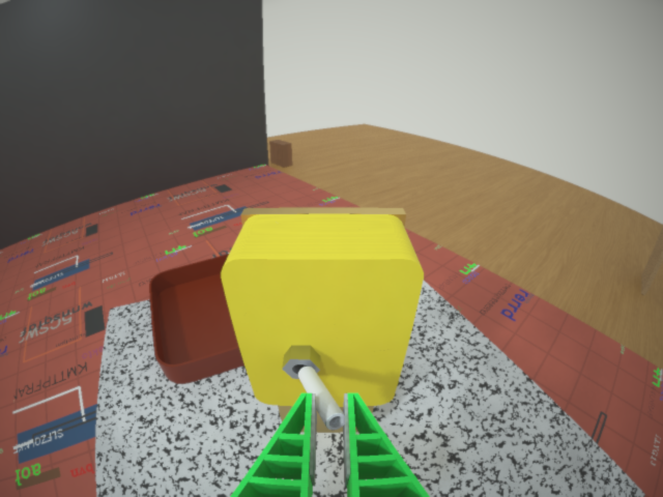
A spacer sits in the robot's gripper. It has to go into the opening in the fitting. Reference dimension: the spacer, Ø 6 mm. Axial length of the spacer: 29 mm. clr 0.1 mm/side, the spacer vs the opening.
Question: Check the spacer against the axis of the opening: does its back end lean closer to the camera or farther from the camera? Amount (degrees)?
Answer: closer, 26°
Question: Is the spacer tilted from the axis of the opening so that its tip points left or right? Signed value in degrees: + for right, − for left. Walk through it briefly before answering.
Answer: Tip at (306, 373)
20 mm back along its center line: (325, 404)
If it were straight, that would be at (303, 423)
The difference has a component of 19.7 px right
At about 3.33 px/mm, that's 19.7 / 3.33 = 5.9 mm
Its back end leans asin(5.9 / 20) = 17° that way, so its tip points left
Answer: -17
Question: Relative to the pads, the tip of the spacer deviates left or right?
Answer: left
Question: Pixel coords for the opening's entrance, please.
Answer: (300, 369)
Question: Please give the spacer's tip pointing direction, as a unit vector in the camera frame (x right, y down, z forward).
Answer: [-0.33, -0.10, 0.94]
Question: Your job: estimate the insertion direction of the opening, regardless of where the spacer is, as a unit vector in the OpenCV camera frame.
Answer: [0.00, -0.51, 0.86]
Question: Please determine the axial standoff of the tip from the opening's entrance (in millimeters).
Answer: 1.7 mm
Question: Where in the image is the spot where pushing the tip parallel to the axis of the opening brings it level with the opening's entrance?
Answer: (306, 370)
